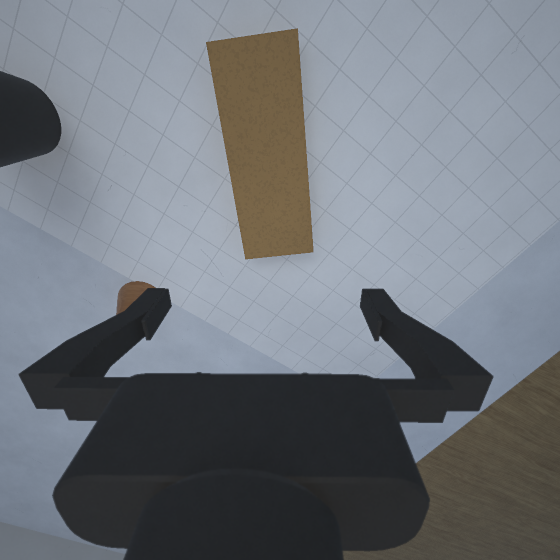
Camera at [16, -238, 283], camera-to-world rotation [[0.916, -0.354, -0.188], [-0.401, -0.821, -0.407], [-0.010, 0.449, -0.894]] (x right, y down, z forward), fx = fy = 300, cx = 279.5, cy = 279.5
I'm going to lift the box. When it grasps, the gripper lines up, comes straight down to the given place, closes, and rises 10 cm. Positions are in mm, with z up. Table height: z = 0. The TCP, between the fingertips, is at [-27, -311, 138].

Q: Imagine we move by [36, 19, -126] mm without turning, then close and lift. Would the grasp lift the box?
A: No

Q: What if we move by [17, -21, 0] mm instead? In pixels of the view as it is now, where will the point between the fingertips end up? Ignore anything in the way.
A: [307, 316]

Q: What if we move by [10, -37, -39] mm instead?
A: [302, 306]

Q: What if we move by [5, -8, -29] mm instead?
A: [279, 282]

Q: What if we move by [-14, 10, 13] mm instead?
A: [231, 303]

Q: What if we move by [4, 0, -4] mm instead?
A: [272, 290]

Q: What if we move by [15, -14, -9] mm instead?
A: [299, 299]

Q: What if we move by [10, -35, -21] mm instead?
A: [302, 318]

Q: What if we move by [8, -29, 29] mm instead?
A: [301, 366]
